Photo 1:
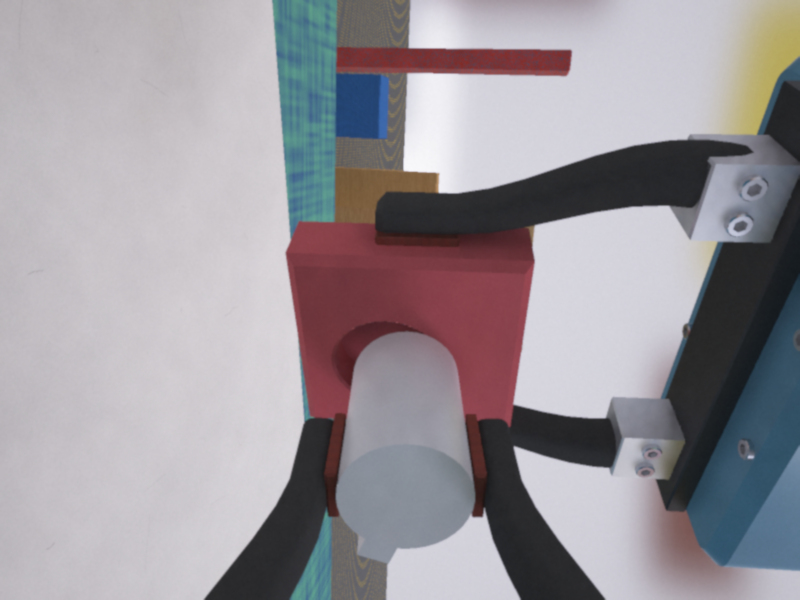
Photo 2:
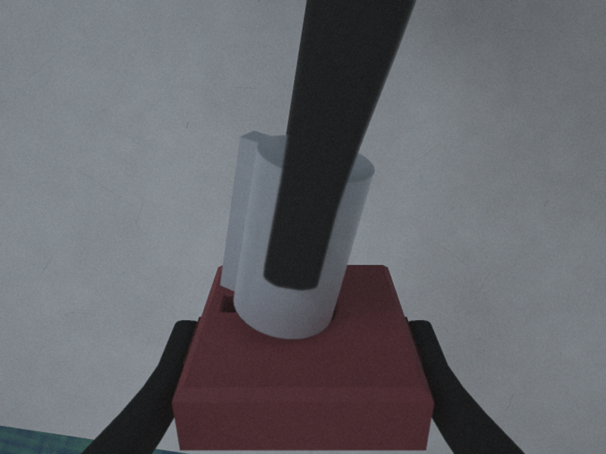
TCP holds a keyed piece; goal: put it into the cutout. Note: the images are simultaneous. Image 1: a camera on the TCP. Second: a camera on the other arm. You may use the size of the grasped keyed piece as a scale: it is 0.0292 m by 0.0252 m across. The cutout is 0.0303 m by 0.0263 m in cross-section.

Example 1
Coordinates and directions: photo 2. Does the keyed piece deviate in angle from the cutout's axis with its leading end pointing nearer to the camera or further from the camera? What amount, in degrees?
further, 5 degrees

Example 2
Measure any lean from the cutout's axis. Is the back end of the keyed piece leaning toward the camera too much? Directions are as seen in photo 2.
Yes

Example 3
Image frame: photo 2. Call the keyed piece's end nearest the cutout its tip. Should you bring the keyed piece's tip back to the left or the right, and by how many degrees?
The right, 11°

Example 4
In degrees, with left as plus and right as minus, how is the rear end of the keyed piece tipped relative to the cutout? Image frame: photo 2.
-11°

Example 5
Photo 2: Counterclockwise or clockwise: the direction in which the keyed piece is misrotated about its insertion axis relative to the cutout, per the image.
clockwise

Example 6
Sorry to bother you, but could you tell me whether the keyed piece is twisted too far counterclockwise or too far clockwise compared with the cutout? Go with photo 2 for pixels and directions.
Clockwise

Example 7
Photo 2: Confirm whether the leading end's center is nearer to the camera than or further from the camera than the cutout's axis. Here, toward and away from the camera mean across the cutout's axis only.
nearer

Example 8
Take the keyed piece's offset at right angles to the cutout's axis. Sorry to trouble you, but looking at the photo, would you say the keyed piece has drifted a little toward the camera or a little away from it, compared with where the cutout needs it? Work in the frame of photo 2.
toward
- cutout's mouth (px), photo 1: [387, 364]
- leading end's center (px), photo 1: [405, 377]
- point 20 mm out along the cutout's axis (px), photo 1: [378, 427]
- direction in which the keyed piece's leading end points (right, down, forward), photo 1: [0.01, -0.44, 0.90]
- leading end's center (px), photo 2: [283, 303]
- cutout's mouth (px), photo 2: [288, 302]
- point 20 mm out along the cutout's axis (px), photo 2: [287, 234]
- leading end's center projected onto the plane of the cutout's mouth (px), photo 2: [283, 313]
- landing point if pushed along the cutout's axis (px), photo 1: [406, 368]

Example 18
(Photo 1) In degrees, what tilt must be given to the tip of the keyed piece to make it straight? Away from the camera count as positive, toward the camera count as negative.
-12°
